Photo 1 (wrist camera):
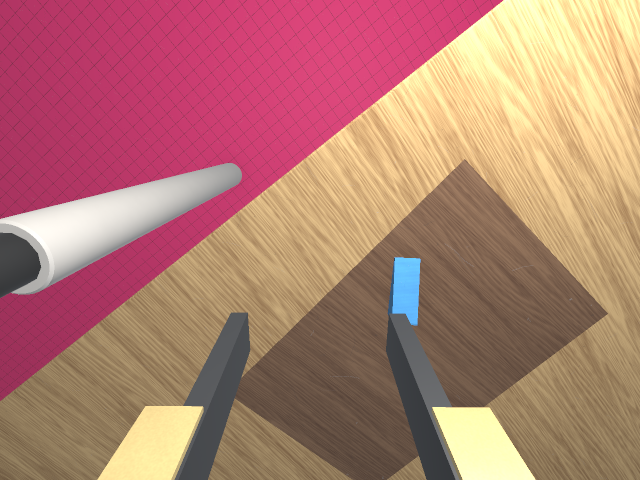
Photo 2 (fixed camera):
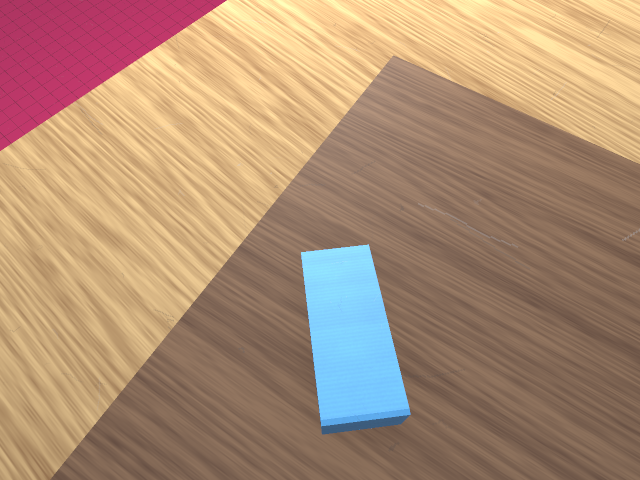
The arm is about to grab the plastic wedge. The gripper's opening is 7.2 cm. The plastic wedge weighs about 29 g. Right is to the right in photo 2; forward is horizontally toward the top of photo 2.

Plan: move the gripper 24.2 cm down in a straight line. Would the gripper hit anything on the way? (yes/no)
yes
